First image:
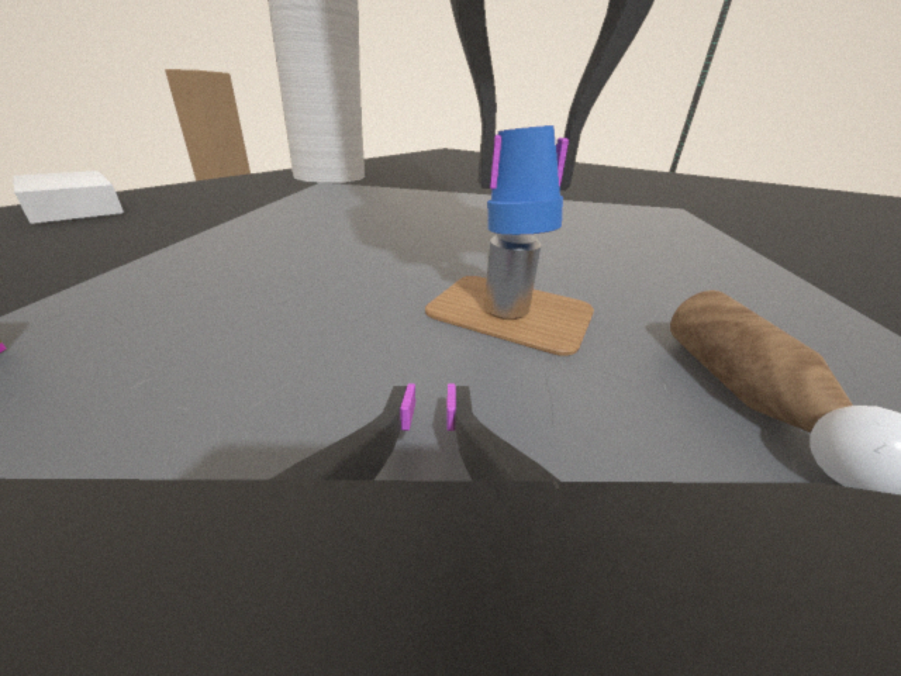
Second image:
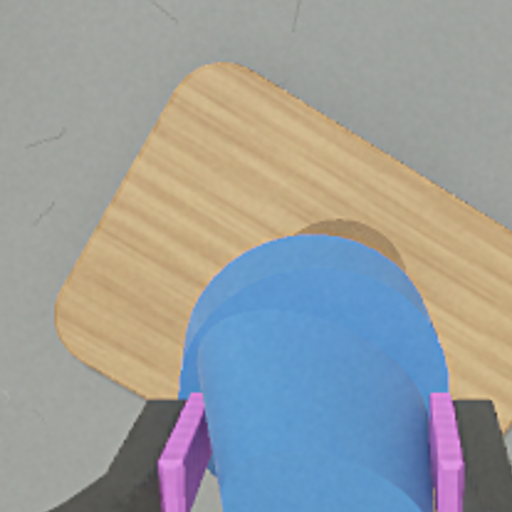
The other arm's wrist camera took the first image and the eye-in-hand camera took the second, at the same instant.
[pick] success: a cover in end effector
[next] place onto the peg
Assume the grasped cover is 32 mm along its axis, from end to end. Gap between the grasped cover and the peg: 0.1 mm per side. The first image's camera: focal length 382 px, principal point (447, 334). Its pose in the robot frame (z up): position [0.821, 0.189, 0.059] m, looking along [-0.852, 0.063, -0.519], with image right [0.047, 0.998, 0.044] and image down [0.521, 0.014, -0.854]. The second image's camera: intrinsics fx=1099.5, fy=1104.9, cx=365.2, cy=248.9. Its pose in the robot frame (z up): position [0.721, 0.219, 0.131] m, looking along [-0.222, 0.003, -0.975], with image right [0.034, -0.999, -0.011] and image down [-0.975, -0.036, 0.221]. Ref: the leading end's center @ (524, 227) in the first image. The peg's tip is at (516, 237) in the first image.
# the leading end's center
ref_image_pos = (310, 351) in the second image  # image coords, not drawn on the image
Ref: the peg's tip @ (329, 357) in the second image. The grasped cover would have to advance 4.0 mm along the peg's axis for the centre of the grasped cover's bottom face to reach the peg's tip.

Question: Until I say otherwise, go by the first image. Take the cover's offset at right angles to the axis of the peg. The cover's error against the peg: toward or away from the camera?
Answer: Toward
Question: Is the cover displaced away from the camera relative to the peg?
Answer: No
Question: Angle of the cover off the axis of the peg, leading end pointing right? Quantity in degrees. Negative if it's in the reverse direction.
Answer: +7.9
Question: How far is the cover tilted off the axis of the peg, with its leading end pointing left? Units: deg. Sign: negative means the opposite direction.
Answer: -7.9
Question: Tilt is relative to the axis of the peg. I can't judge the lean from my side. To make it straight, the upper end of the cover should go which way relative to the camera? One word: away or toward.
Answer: toward
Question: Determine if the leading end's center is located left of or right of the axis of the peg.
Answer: right
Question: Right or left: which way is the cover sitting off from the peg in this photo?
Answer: right
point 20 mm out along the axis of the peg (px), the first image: (524, 179)
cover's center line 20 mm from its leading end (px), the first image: (524, 167)
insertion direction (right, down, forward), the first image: [-0.04, 0.85, 0.52]
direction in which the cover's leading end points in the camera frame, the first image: [0.07, 0.90, 0.42]
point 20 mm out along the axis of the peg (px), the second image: (320, 427)
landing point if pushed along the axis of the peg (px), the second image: (312, 340)
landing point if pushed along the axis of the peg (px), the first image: (522, 238)
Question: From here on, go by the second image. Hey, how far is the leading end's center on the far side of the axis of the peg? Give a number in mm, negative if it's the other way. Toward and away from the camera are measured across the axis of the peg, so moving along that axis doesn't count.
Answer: -2
